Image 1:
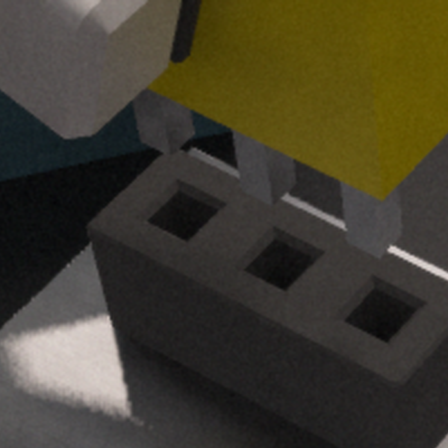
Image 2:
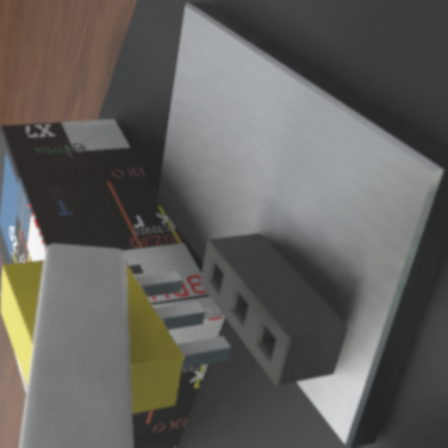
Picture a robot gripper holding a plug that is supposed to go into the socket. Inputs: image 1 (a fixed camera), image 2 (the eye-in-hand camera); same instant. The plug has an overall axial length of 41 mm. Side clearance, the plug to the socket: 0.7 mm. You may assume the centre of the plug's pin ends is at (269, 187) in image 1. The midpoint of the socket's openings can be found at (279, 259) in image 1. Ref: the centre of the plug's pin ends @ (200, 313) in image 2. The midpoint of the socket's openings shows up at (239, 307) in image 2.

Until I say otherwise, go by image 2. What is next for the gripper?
It's lined up and straight, so push it straight in.
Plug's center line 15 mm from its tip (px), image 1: (251, 62)
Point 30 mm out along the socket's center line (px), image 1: (242, 14)
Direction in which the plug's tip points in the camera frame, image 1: [-0.01, 0.58, 0.81]
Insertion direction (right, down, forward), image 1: [0.00, 0.58, 0.82]
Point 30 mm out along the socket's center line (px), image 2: (117, 326)
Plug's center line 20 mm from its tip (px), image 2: (117, 326)
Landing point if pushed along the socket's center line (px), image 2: (239, 307)
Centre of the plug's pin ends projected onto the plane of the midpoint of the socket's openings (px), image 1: (280, 259)
